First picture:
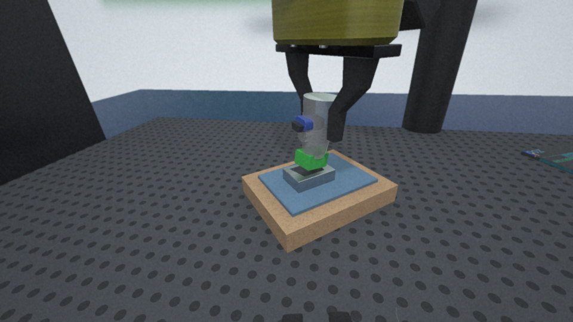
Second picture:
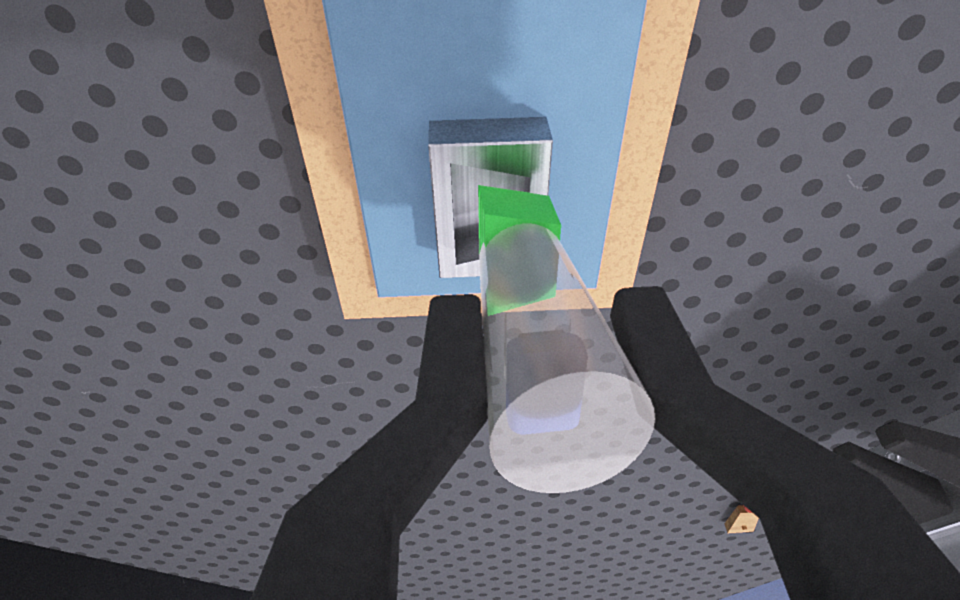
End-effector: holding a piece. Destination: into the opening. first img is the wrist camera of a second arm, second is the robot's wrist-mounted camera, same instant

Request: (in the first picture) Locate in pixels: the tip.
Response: [312, 164]
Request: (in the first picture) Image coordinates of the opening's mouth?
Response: [308, 168]
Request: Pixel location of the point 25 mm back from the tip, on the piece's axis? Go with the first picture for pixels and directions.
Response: [316, 137]
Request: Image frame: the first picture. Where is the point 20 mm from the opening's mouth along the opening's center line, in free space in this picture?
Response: [309, 148]
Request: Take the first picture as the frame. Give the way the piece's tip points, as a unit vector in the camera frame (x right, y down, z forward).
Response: [-0.08, 0.87, 0.48]
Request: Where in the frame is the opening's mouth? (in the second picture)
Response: [490, 216]
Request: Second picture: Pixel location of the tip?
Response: [512, 232]
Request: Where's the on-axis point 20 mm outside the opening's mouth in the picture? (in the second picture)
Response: [496, 273]
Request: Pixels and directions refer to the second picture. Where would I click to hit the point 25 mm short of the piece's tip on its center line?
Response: [532, 301]
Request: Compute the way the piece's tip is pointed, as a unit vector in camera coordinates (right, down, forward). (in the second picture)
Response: [-0.11, -0.63, 0.77]
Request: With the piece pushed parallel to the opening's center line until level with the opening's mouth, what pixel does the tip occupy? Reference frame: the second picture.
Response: [510, 215]
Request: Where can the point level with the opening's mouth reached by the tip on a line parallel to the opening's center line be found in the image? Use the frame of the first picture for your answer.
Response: [311, 170]
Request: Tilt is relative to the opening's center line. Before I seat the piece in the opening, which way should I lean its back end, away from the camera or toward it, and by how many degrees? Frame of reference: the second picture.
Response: Away from the camera, by 4 degrees.
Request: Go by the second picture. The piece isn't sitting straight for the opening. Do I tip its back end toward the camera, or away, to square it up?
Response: Away
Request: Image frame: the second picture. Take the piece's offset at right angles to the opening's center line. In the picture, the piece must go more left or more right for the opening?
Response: More left
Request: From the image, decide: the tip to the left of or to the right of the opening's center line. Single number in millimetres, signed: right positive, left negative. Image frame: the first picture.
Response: 2.7
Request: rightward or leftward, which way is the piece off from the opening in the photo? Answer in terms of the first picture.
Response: rightward
